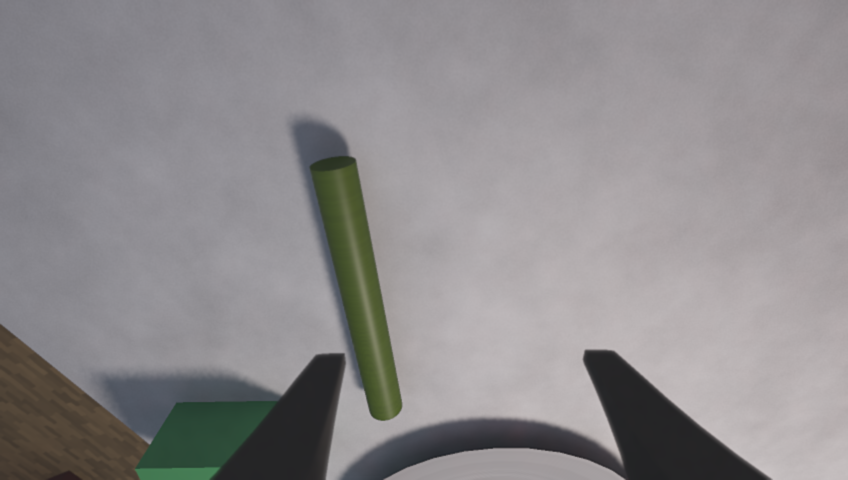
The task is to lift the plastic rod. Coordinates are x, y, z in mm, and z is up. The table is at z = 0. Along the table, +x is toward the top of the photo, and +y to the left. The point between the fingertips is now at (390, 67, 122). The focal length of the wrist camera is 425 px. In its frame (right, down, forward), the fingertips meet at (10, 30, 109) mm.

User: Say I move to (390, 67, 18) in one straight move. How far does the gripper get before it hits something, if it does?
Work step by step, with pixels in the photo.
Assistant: Path of the gripper's tip: (464, 356) to (444, 199)
Height above the table: 122 mm to 18 mm
Nothing is in the way.
Answer: All the way
